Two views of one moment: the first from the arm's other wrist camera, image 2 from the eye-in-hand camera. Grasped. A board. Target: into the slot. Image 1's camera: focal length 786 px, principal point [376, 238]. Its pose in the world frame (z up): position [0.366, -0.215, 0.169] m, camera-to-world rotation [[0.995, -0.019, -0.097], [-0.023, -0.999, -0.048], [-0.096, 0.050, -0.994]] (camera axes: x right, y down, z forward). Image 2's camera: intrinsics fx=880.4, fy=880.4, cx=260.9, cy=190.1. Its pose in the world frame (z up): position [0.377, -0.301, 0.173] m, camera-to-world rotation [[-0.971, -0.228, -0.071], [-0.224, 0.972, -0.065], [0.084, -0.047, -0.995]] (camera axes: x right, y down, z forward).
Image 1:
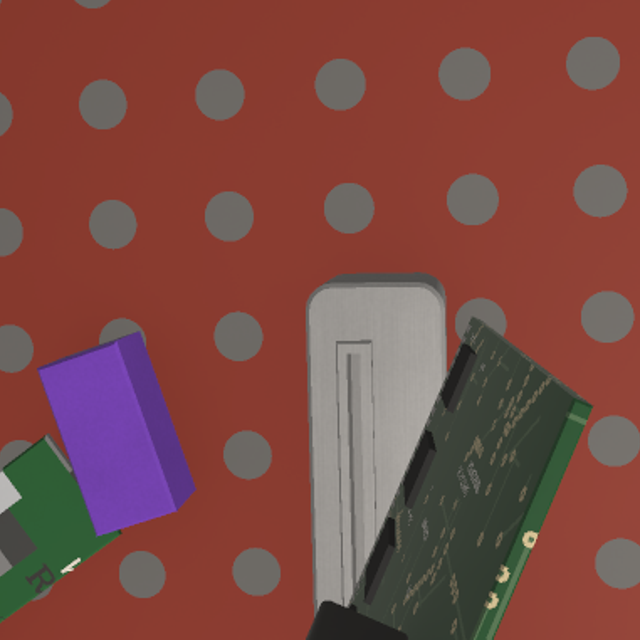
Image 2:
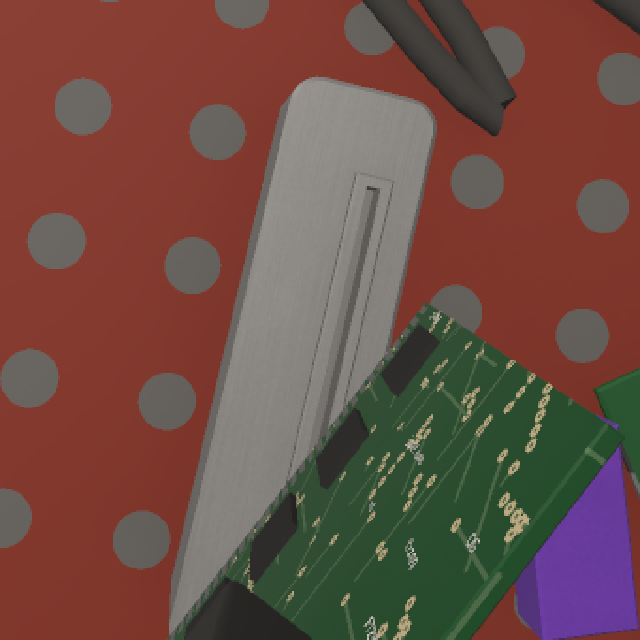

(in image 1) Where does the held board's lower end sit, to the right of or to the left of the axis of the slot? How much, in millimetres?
4.5 mm right
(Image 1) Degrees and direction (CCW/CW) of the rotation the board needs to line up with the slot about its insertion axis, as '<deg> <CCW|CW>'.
24 CCW
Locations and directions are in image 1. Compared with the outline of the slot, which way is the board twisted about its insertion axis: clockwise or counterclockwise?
It's twisted clockwise.
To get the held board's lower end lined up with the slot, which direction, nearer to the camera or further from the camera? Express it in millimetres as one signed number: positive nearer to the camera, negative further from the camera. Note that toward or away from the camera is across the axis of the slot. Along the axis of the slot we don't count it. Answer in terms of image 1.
-15.0
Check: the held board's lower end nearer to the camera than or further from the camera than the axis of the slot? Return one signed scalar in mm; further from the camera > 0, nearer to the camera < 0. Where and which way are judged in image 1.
-15.0
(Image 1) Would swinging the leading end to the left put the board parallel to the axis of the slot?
No
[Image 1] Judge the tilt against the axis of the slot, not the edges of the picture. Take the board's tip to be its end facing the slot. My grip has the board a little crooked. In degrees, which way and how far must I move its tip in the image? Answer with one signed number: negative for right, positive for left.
-4°
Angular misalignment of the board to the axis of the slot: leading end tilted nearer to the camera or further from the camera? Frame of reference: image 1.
Further
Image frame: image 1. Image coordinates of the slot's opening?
[357, 539]
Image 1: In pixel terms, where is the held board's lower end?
[389, 521]
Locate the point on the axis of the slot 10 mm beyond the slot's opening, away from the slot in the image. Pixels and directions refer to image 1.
[351, 563]
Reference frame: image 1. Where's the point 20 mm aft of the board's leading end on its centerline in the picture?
[389, 573]
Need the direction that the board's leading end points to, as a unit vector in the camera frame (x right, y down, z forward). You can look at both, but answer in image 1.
[0.01, 0.01, 1.00]
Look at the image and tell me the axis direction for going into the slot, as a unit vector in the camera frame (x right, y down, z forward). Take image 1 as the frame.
[0.10, -0.05, 0.99]
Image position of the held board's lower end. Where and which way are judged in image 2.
[279, 502]
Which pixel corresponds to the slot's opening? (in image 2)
[328, 392]
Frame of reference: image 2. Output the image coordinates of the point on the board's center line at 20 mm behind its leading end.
[280, 558]
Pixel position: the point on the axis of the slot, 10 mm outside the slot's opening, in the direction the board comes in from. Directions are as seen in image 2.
[338, 403]
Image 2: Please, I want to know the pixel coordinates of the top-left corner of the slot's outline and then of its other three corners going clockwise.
[366, 189], [380, 192], [289, 601], [275, 598]
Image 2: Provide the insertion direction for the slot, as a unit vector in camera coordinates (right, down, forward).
[-0.08, 0.05, 1.00]
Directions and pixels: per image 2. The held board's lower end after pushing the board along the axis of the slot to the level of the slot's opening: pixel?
[264, 460]
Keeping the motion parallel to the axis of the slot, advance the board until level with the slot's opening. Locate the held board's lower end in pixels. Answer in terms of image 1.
[398, 471]
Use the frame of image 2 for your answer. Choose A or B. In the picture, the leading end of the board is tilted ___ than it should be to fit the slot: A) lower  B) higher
B
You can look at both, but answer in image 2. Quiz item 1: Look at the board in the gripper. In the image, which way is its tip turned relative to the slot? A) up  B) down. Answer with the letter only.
A
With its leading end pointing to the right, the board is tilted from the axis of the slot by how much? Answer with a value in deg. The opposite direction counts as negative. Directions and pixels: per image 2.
5
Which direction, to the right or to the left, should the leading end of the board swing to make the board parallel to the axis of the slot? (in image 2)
Left
